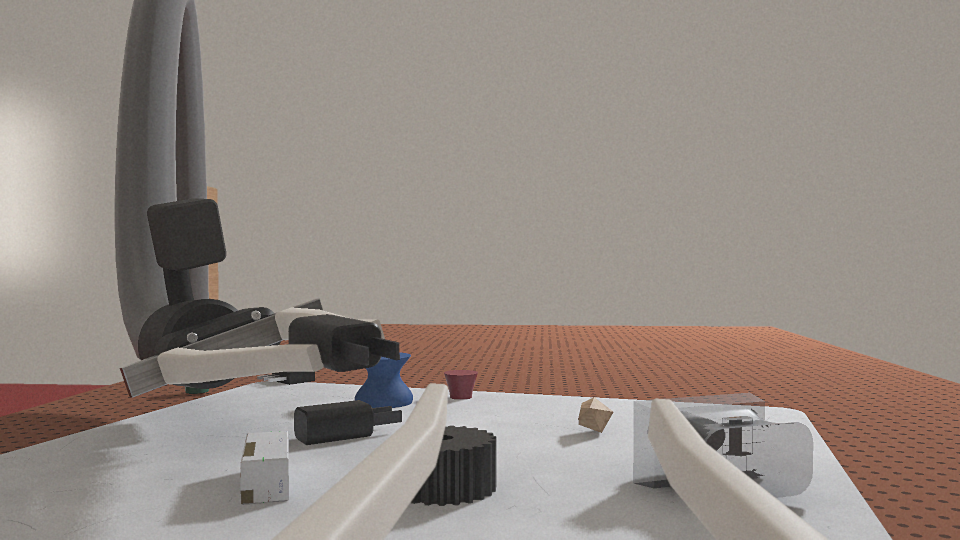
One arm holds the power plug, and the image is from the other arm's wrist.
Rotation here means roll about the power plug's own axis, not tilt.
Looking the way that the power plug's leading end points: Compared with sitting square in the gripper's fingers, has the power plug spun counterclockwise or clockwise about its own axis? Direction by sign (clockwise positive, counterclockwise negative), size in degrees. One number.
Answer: -13
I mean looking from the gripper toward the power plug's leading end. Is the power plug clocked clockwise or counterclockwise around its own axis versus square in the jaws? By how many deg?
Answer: 13° counterclockwise
